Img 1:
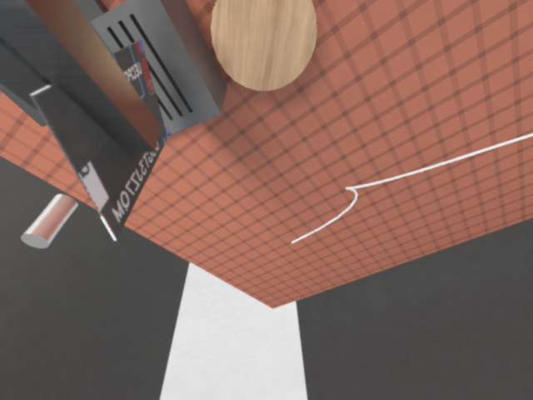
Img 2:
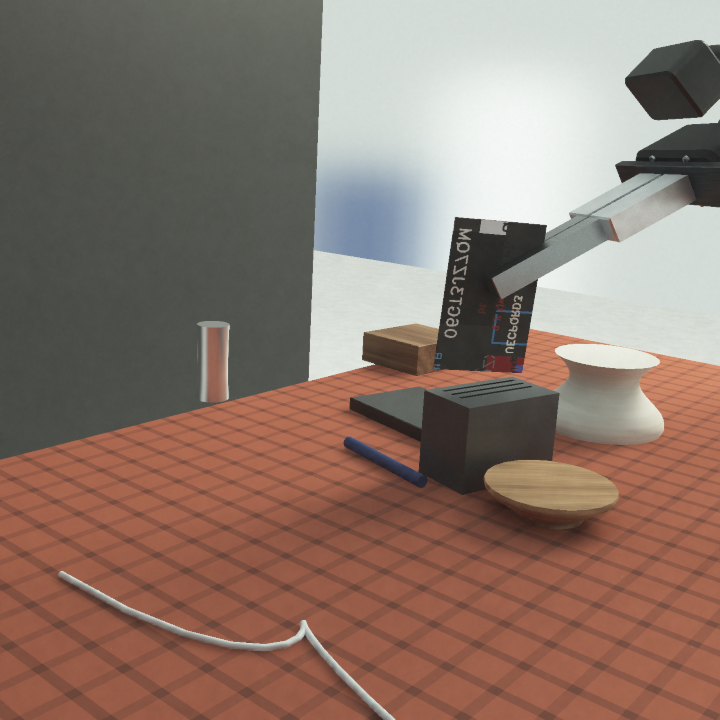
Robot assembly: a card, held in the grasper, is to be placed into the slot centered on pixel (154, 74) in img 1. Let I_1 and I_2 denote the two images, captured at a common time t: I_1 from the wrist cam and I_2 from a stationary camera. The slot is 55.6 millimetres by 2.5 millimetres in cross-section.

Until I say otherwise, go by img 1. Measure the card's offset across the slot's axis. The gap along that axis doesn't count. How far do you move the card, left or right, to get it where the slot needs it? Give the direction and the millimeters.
1.5 mm left
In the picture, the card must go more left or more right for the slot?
More left
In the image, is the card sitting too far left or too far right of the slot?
Right
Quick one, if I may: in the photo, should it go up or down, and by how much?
Up, 7.7 mm
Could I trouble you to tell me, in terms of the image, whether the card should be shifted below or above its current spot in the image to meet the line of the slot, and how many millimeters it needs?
Above, 7.7 mm
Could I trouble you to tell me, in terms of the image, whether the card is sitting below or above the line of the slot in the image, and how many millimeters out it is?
Below, 7.7 mm
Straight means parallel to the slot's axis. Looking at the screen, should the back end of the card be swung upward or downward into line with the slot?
downward
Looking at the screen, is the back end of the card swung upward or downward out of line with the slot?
upward
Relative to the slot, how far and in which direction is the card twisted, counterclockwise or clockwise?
It's twisted 21° clockwise.
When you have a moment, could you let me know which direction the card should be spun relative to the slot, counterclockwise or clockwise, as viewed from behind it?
Counterclockwise
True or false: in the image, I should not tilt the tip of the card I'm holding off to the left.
True
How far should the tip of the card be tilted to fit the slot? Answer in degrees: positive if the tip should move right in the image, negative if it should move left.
+2°
